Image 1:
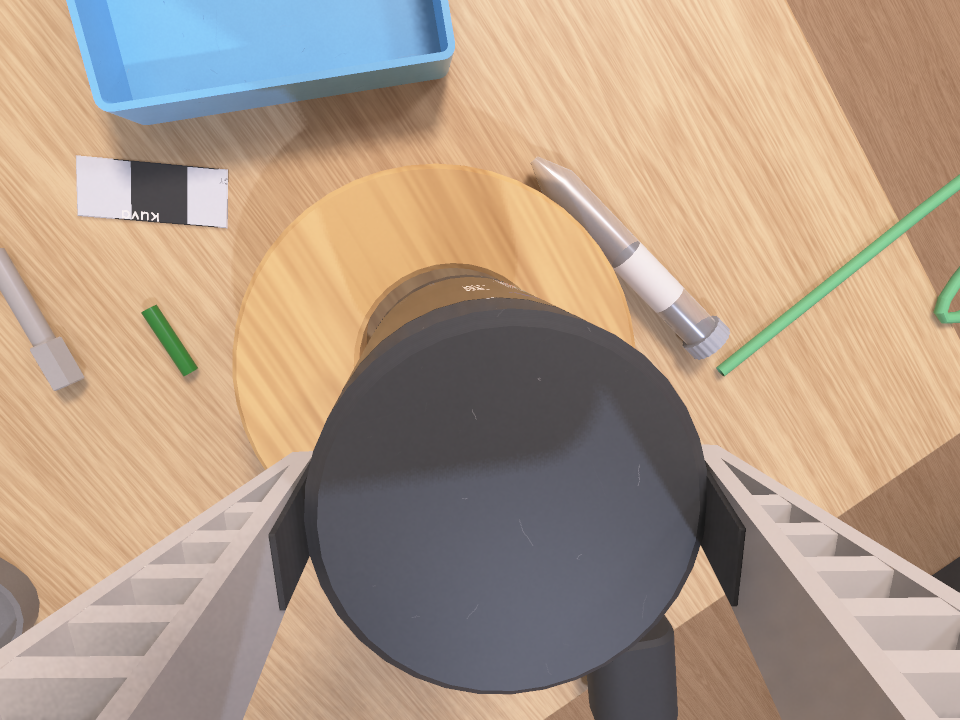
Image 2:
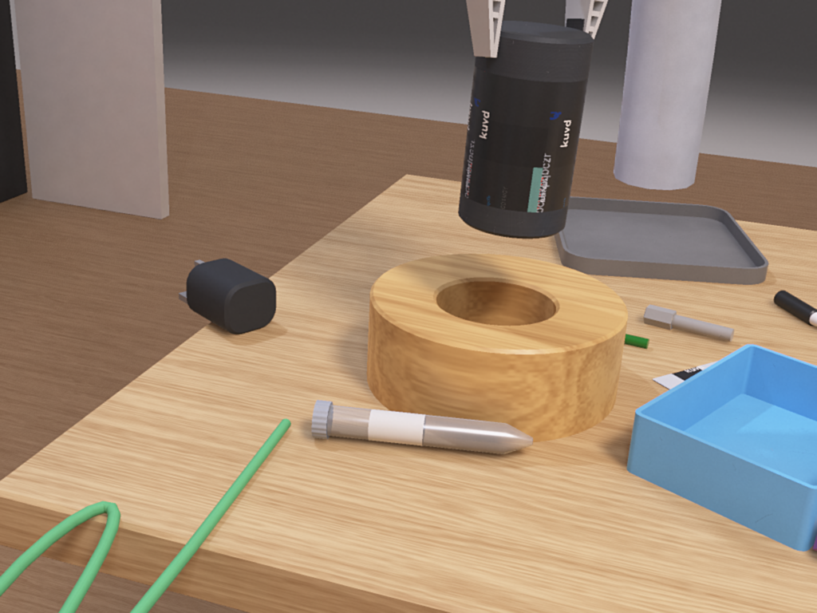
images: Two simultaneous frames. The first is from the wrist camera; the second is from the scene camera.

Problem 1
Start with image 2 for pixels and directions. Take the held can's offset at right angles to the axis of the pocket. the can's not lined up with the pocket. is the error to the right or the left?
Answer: to the right

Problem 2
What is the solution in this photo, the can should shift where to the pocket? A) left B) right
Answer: A

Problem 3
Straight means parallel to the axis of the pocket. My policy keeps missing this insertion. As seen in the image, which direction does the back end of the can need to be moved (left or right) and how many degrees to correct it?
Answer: Left, 2 degrees

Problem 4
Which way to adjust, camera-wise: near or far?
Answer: Far.

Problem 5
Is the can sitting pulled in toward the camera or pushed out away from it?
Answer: Pulled in toward the camera, 4.4 mm.

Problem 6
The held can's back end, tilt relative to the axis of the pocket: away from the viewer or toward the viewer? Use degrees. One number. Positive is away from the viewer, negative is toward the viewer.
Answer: 0
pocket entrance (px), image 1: (454, 362)
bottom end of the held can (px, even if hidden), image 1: (466, 375)
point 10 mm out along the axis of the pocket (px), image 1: (456, 369)
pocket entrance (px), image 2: (496, 300)
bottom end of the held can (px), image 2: (511, 221)
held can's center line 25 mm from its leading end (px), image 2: (517, 175)
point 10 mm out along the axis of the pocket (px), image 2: (497, 282)
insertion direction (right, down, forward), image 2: [-0.05, 0.92, 0.38]
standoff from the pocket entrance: 0.0459 m
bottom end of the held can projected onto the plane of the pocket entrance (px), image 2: (503, 303)
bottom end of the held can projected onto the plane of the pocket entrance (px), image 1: (454, 345)

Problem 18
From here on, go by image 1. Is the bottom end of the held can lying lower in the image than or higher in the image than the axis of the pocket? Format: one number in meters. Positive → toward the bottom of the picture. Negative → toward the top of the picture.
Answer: -0.0059

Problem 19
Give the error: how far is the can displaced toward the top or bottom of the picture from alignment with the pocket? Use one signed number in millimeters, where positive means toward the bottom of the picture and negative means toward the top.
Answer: -5.9 mm
